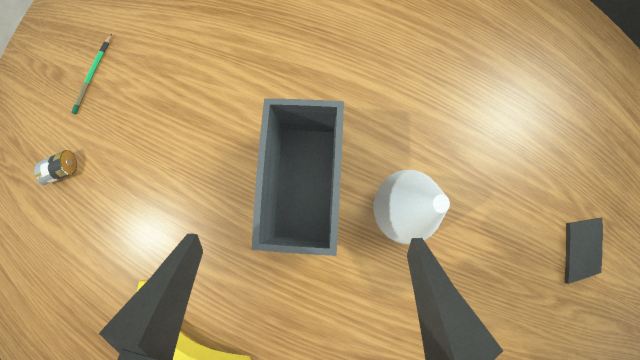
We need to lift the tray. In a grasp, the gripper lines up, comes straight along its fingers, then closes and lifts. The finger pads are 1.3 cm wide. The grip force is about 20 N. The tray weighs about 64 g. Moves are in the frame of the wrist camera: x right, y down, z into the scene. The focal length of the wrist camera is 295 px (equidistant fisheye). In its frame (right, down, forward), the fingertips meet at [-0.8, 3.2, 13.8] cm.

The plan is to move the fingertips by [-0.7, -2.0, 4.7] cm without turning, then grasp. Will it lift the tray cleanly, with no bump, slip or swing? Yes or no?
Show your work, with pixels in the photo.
Open fingertips: [217, 198] and [378, 200]
Their height above the table: 4.0 cm
Way in: clear.
The fingers overlap it by 2.9 cm from their tips.
Width at the pads: 4.9 cm
Once gripped, the pads press on it head-on.
Weight: about 64 g
Center of mass: [302, 180]
The pads can hold that.
Answer: Yes

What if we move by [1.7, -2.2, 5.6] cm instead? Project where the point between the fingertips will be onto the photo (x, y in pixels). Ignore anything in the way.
[332, 195]

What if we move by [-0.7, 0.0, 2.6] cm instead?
[292, 236]

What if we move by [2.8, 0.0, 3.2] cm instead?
[353, 234]

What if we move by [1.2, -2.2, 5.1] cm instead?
[325, 195]
